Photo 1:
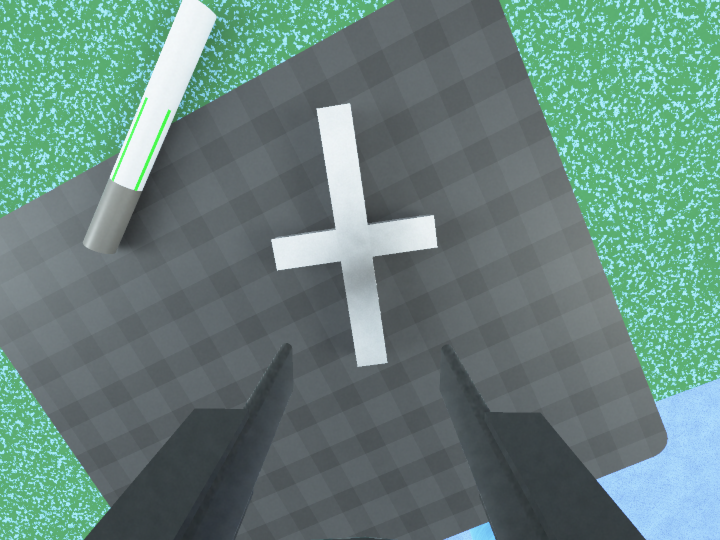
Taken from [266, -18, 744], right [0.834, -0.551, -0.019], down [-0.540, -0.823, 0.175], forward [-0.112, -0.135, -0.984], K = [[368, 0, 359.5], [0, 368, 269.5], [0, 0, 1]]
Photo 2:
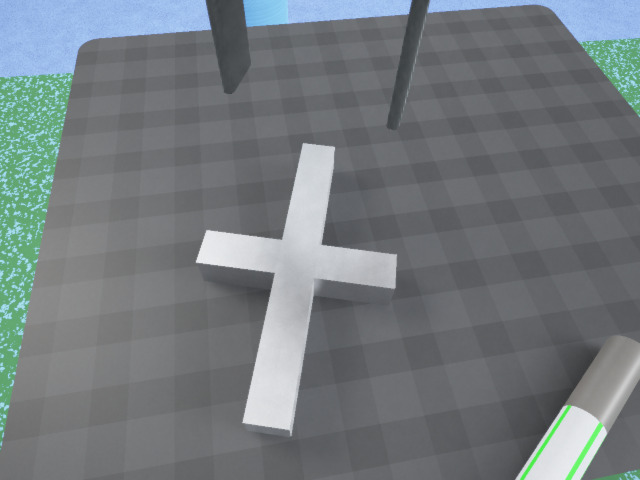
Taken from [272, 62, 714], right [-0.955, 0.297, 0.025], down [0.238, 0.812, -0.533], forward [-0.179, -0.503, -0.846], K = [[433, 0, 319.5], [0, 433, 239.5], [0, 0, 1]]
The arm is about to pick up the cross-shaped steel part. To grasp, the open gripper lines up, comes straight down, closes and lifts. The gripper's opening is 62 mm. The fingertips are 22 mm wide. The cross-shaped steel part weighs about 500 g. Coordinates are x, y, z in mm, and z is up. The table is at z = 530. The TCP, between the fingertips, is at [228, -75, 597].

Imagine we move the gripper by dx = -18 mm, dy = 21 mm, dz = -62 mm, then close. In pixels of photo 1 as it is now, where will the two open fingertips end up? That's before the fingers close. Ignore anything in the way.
[267, 308] and [373, 309]

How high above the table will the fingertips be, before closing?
6 mm

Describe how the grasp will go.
A finger hits the cross-shaped steel part on the way in.
